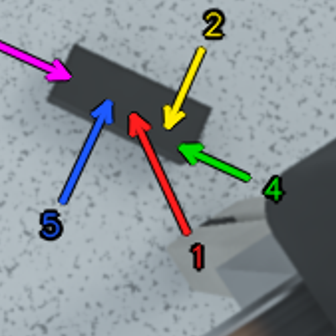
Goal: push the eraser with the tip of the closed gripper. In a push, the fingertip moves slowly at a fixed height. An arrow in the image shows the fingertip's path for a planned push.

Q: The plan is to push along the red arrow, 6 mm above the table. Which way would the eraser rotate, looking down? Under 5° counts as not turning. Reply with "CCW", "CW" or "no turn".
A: CCW
